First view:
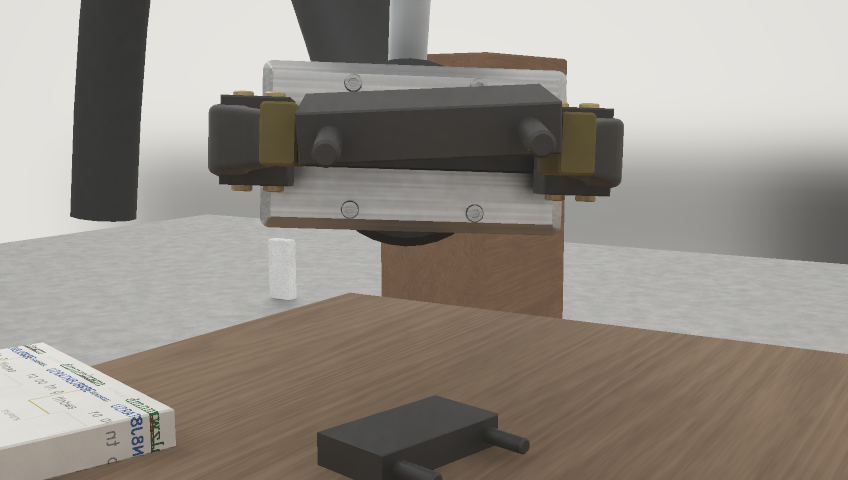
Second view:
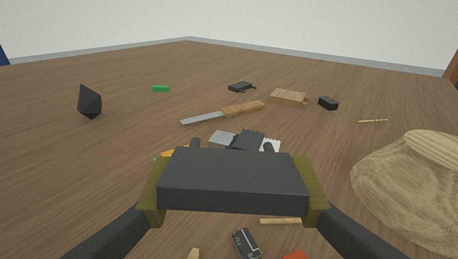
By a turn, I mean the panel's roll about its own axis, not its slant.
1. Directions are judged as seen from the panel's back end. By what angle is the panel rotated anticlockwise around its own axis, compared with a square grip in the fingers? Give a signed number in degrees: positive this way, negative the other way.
-4
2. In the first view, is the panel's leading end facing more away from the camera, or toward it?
Toward
